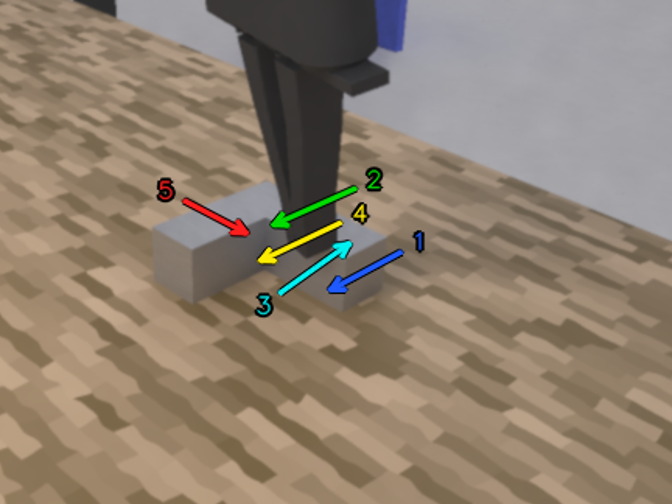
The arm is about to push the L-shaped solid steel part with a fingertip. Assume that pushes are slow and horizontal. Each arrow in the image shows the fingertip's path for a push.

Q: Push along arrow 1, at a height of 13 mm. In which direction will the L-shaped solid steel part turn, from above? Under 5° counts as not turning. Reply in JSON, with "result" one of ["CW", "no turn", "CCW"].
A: {"result": "CW"}
